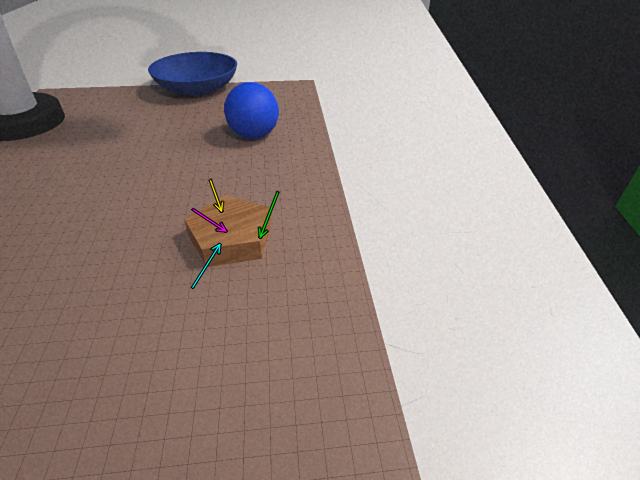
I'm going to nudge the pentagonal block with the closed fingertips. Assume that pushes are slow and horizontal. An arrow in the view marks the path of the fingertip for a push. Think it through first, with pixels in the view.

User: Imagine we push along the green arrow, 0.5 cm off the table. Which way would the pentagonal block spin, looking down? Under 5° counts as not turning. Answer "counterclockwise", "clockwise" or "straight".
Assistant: Center of mass: (230, 229)
Path: (277, 192) to (260, 236)
Looking along the push, its line passes 2.4 cm left of the center of mass.
Pushing on the left turns it clockwise.
Answer: clockwise
